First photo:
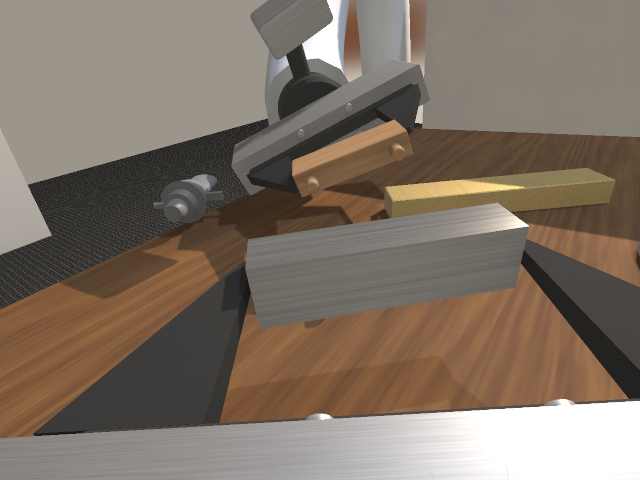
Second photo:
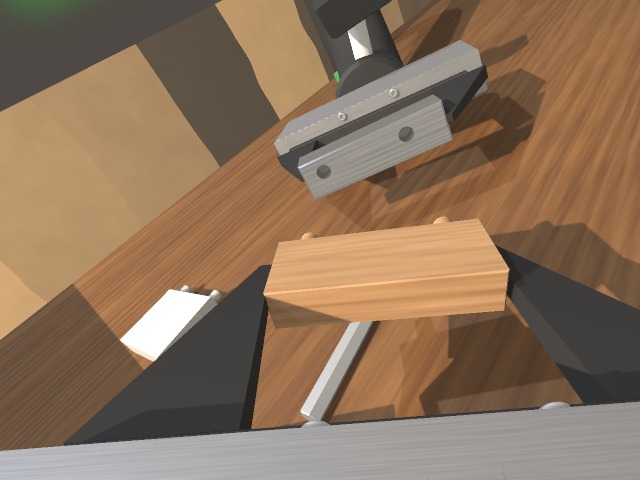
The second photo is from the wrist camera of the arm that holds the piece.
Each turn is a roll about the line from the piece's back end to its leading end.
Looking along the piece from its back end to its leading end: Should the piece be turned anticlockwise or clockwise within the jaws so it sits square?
Clockwise
